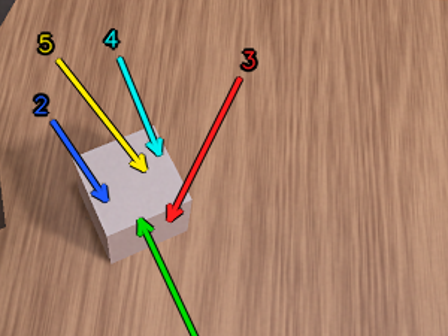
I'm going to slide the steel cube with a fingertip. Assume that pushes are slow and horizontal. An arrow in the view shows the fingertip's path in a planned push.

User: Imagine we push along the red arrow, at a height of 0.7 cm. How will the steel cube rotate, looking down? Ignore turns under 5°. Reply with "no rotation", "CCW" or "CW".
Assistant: CW
